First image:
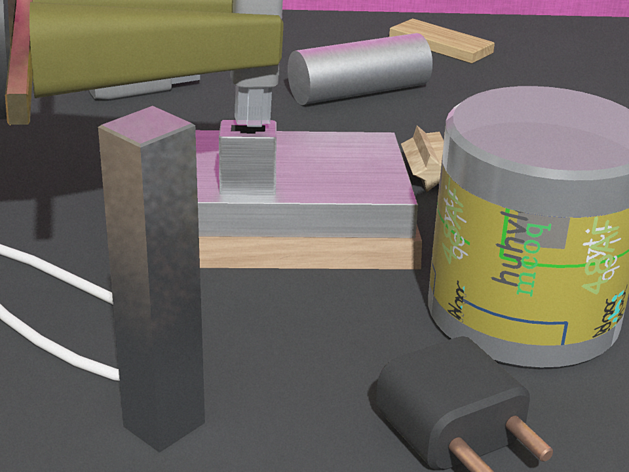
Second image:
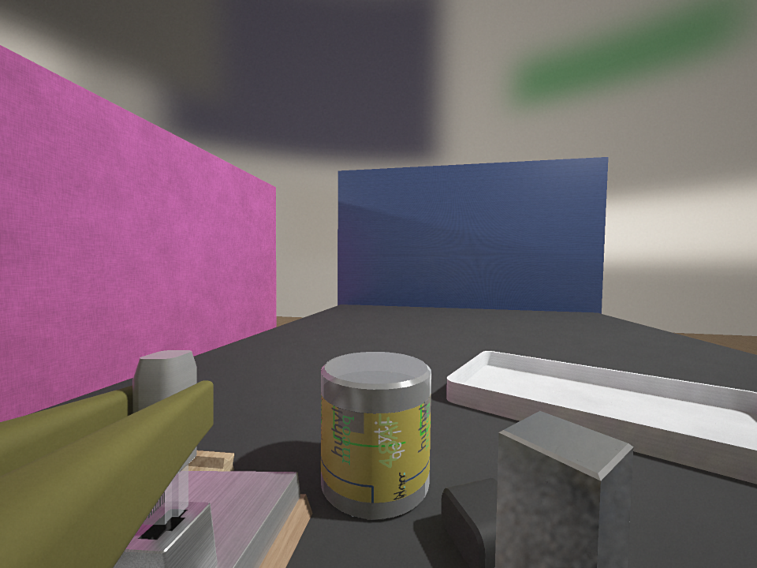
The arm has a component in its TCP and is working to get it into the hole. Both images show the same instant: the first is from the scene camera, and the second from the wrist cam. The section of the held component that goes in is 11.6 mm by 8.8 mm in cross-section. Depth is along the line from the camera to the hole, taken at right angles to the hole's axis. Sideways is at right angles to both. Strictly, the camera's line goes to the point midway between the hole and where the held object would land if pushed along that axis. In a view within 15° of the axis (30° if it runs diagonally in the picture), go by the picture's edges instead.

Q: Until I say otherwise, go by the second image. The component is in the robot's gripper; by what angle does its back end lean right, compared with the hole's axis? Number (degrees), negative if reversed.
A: 6
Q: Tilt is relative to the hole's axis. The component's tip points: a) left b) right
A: a
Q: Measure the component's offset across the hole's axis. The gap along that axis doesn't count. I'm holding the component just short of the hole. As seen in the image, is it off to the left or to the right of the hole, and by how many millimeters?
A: To the right, 1 mm
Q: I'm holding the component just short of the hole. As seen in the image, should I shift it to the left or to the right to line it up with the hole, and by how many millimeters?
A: To the left, 1 mm
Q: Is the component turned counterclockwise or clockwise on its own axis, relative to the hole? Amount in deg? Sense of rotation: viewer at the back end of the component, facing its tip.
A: Counterclockwise, 10°
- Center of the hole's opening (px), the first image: [248, 128]
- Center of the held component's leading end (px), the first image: [252, 120]
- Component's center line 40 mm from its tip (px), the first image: [257, 10]
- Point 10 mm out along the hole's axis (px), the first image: [248, 100]
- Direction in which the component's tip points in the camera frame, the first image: [-0.07, 0.87, 0.50]
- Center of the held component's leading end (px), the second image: [166, 511]
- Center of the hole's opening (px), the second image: [164, 523]
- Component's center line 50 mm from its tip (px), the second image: [166, 359]
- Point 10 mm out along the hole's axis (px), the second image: [160, 493]
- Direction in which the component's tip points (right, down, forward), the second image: [0.00, 1.00, 0.00]
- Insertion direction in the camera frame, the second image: [0.10, 0.99, 0.03]
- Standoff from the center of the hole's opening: 0.003 m
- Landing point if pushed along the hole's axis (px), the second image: [167, 519]
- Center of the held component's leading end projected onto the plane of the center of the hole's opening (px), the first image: [252, 128]
